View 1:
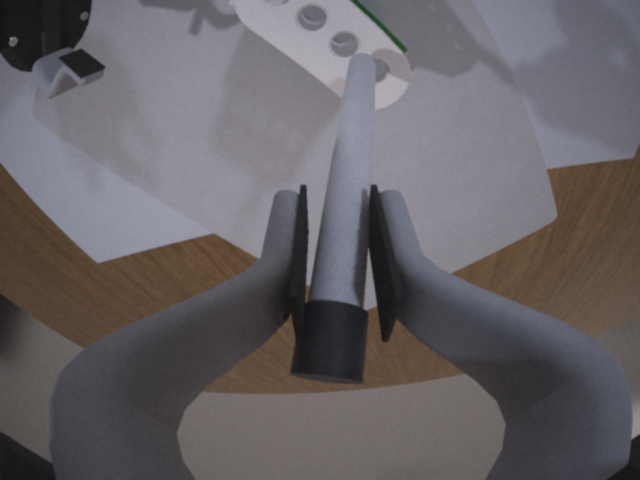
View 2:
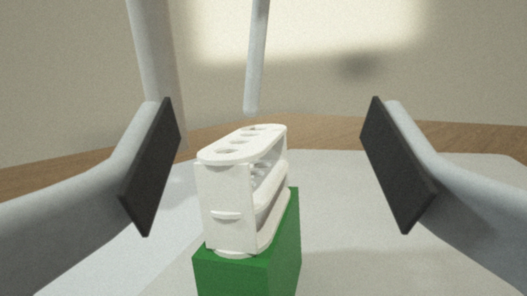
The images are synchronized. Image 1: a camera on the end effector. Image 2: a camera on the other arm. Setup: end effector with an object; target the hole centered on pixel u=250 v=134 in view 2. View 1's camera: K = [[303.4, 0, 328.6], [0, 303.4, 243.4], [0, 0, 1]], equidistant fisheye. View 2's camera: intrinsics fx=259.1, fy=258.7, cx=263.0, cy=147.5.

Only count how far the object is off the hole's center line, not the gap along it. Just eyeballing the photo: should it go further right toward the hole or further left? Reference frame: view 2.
It should go further left.
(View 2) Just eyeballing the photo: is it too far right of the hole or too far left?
It's too far right.
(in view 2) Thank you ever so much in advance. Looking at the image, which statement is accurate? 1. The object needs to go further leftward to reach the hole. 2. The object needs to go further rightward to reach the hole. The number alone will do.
1
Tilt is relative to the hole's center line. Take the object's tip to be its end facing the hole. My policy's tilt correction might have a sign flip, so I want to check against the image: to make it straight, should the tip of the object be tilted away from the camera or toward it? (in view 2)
The tip should be tilted toward the camera.
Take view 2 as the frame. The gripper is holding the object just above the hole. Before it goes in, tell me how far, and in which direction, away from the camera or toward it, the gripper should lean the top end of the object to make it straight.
4 degrees, away from the camera
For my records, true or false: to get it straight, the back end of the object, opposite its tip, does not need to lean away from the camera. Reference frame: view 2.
False
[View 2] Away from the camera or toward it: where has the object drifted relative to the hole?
Away from it
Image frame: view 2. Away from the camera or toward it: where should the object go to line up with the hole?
Toward it
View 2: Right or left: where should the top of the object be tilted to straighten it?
left
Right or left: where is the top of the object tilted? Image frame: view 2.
right
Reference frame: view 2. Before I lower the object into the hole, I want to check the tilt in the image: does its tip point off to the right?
No
